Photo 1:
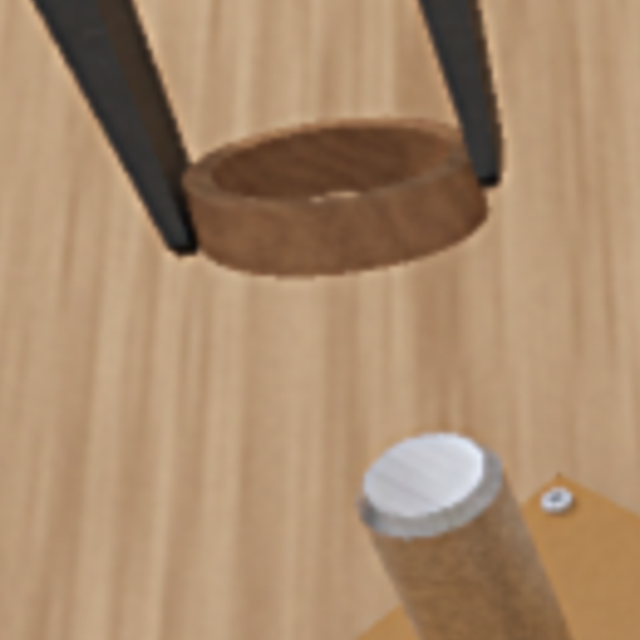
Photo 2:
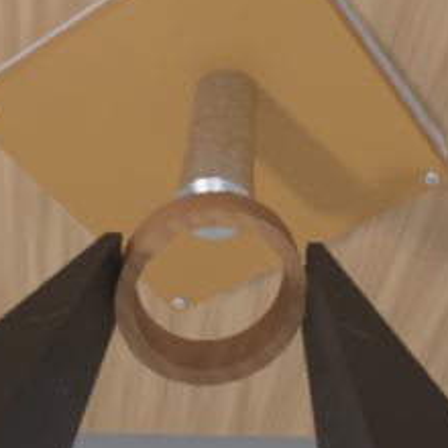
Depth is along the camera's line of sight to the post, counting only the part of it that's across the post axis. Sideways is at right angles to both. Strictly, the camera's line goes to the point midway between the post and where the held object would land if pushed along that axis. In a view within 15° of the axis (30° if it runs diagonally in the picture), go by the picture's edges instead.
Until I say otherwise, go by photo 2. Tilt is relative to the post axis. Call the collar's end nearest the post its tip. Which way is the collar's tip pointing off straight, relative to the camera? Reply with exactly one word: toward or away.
away
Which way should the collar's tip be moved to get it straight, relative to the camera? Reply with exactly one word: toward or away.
toward
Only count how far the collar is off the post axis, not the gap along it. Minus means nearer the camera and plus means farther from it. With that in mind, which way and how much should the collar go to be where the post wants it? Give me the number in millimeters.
+13.3 mm
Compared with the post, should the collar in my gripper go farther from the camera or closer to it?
It should go farther from the camera.
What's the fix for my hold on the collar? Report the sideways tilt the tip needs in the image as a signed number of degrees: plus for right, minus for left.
6°
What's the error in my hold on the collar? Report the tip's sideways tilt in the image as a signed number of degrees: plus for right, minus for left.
-6°
